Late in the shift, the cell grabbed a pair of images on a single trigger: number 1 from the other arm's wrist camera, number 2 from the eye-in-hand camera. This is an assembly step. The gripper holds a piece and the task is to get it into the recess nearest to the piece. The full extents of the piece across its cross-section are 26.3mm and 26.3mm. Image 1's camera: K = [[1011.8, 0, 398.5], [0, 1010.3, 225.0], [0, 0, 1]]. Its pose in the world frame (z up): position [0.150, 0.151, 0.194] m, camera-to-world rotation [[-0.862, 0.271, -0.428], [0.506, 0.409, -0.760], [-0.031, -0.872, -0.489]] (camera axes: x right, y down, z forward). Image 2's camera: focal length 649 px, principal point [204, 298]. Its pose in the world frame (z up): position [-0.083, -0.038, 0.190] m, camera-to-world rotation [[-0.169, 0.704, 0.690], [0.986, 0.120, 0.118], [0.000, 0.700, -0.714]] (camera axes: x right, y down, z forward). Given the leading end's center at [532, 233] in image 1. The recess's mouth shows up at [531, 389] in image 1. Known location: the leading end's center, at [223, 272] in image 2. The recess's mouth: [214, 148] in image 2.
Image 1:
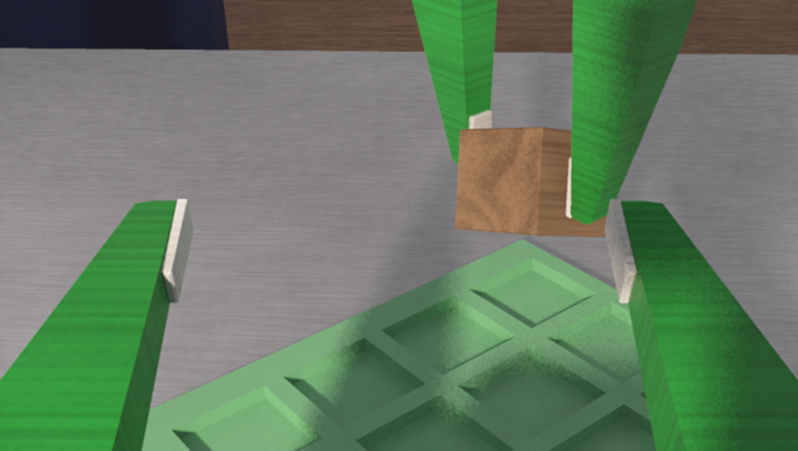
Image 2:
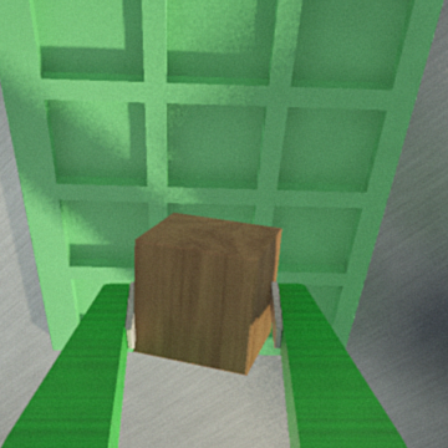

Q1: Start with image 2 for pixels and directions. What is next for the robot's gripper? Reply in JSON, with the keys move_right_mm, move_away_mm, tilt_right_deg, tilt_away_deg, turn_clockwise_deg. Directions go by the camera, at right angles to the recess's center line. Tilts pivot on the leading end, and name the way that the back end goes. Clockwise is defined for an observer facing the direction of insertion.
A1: {"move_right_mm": -1.5, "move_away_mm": -3.7, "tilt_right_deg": 17, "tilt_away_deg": 23, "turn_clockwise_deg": 2}

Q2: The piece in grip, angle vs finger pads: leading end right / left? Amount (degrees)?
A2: Right, 17.8 degrees
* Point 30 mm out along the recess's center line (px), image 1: [535, 294]
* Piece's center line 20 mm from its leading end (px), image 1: [537, 149]
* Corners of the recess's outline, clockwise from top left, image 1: [457, 385], [531, 345], [606, 393], [530, 438]
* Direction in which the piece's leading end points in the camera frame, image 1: [-0.05, 1.00, 0.02]
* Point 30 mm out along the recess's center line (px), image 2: [215, 210]
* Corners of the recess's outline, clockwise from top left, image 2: [166, 103], [266, 106], [257, 189], [167, 187]
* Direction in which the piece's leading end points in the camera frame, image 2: [0.31, -0.36, 0.88]
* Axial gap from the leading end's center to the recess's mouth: 50 mm
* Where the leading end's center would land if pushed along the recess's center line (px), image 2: [219, 159]
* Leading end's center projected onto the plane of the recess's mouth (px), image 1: [526, 397]
